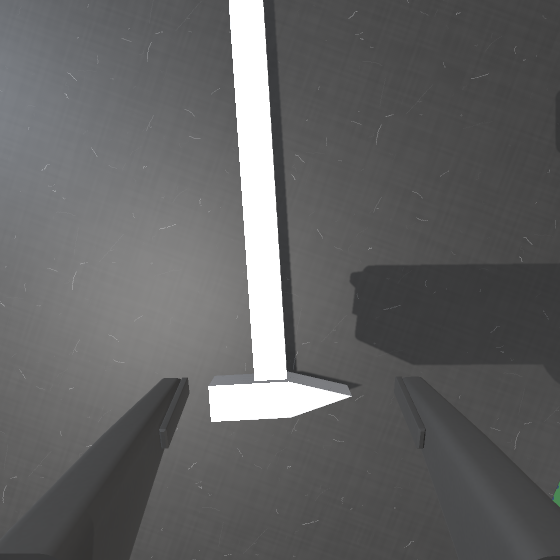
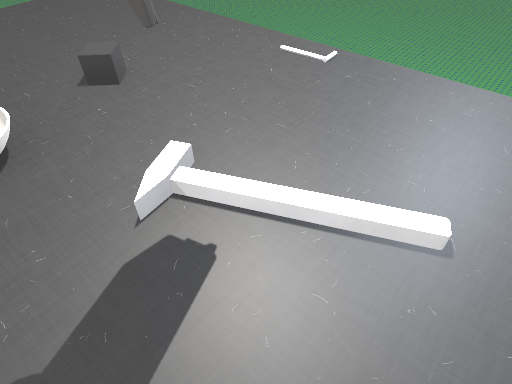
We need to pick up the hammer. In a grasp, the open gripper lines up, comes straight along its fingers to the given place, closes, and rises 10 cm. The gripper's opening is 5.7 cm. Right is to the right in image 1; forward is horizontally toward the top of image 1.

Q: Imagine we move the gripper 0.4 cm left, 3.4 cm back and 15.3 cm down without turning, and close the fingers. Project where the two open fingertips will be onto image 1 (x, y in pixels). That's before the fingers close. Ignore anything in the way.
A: (239, 364) and (329, 363)

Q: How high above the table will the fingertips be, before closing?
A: 1.3 cm

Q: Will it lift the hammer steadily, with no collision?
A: Yes
